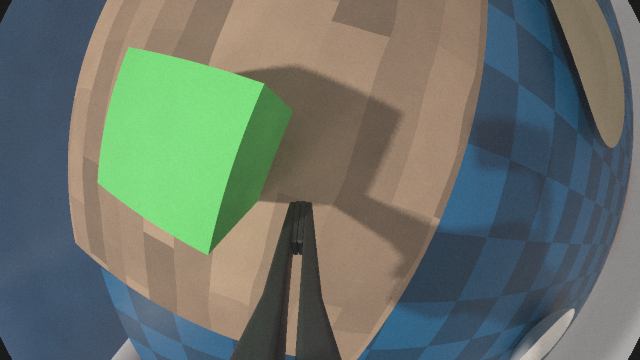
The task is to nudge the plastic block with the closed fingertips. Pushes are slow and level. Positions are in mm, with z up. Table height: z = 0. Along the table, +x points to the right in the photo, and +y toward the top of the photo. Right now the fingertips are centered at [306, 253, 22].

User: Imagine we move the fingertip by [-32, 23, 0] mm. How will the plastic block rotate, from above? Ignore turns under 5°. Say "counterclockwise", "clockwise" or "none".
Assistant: none

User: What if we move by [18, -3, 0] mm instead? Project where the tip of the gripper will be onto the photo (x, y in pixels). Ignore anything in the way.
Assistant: [341, 214]

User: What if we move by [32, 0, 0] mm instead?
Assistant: [373, 207]
